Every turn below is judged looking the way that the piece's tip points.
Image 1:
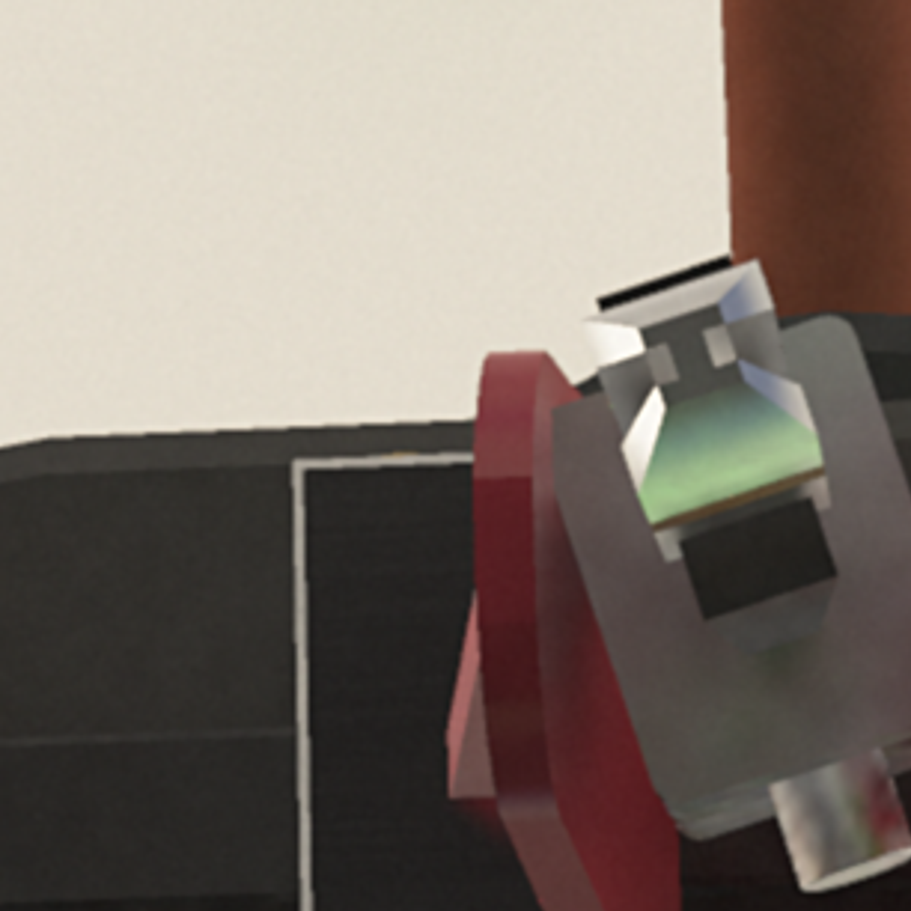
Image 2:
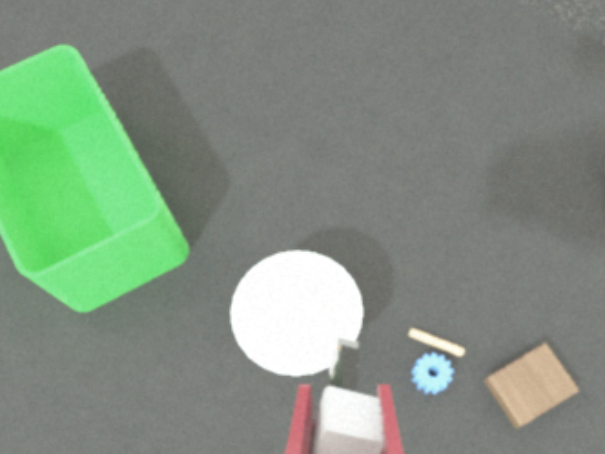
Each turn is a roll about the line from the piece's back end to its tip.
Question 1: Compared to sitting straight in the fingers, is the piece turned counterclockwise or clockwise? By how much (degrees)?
Clockwise, 17 deg

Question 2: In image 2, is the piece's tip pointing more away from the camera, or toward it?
Away
